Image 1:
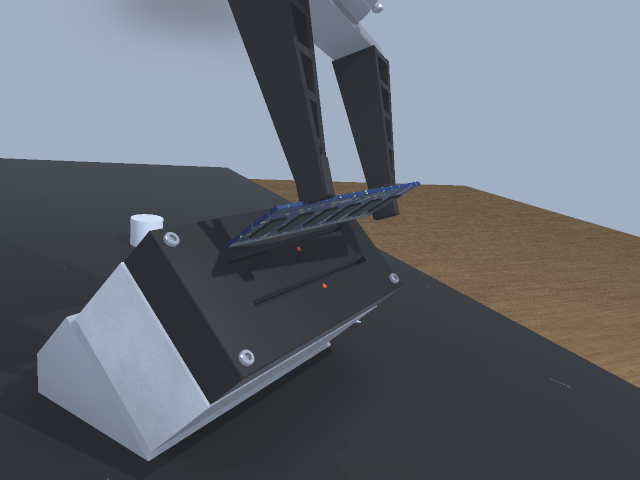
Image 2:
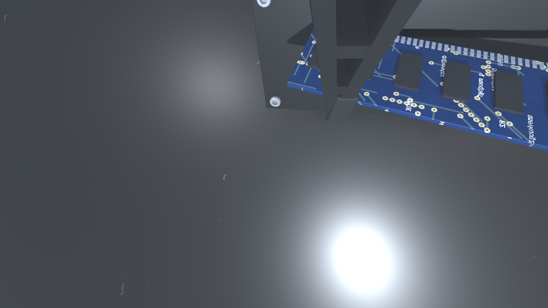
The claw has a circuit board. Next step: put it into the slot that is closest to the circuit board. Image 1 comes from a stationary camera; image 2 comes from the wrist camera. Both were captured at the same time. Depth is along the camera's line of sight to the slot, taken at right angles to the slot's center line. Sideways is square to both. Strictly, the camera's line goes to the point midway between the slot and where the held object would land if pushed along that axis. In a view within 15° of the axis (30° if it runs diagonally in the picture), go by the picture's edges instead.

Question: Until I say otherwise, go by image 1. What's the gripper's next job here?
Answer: Tilt the circuit board's tail end 7° toward the top of the picture and 13° to the far side, pivoting on its leading end. Roll it 5° counterclockwise, as seen from its tail end. Then slide it straight in.
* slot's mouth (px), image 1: (293, 240)
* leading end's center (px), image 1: (305, 228)
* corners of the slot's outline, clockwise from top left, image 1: (224, 256), (340, 224), (343, 229), (229, 263)
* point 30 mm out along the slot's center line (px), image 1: (338, 198)
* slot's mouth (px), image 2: (431, 33)
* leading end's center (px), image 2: (436, 44)
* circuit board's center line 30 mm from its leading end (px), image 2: (427, 108)
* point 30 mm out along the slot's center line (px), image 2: (447, 80)
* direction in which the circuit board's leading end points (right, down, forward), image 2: [0.36, -0.82, 0.45]
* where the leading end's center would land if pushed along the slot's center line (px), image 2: (432, 32)
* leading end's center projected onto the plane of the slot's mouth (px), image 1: (293, 240)
